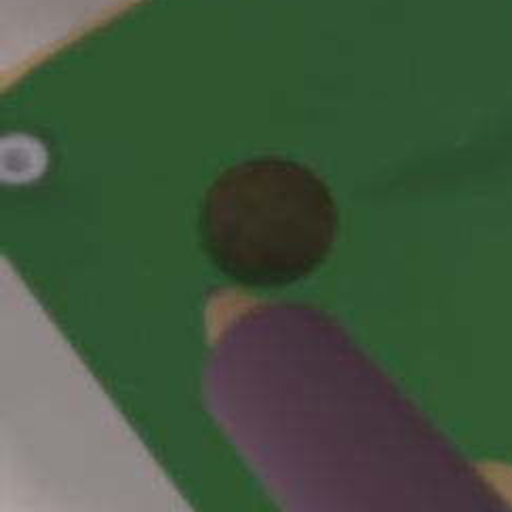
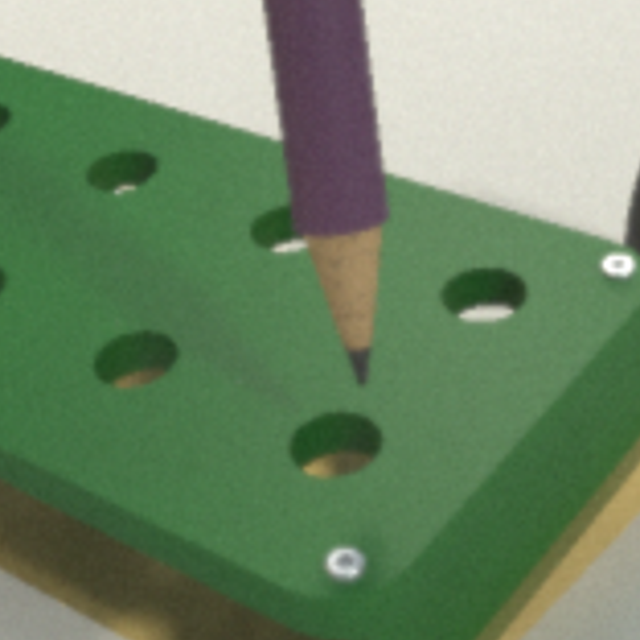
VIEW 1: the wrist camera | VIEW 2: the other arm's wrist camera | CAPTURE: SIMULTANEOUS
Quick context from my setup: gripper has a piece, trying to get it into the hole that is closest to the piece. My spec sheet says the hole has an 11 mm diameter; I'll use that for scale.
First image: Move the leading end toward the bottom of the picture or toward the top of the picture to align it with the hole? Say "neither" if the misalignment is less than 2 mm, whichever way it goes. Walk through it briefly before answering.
Leading end at [211, 291], hole at [268, 222]
Gap along the axis ≈ 10.4 mm
Pushed straight in, it lands at [222, 263]
Its miss has a component of 38.2 px toward the bottom of the picture
Scale that way ≈ 11.94 px/mm
Offset = 38.2 / 11.94 = 3.2 mm
Answer: up
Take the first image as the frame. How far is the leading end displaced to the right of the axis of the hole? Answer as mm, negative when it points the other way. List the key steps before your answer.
Leading end at [211, 291], hole at [268, 222]
Gap along the axis ≈ 10.4 mm
Pushed straight in, it lands at [222, 263]
Its miss has a component of 47.0 px to the left
Scale that way ≈ 12.84 px/mm
Offset = 47.0 / 12.84 = 3.7 mm
Answer: -3.7
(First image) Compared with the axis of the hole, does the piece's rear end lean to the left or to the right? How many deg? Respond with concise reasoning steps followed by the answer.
Leading end at [211, 291]
30 mm back along its center line: [324, 426]
If it were straight, that would be at [172, 394]
The difference has a component of 148.8 px to the right
At about 15.88 px/mm, that's 148.8 / 15.88 = 9.4 mm
Its rear end leans asin(9.4 / 30) = 18° that way, so its leading end points to the left
Answer: right, 18°
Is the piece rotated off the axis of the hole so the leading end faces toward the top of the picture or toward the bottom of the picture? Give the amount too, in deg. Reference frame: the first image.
up, 6°
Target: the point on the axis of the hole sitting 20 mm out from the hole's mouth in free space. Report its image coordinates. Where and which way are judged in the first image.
[251, 275]
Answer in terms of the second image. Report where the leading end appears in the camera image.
[362, 383]
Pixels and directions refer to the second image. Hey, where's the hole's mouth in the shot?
[335, 443]
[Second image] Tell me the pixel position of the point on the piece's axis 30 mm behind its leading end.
[328, 119]
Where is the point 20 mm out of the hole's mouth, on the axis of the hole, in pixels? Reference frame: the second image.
[313, 307]
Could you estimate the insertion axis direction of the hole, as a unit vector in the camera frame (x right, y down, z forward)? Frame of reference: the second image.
[0.14, 0.81, 0.57]
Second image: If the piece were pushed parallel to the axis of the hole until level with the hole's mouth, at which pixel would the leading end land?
[373, 453]
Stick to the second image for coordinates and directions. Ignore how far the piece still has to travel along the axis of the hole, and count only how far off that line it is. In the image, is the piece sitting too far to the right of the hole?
Yes
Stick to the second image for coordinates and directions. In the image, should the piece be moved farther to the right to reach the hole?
No
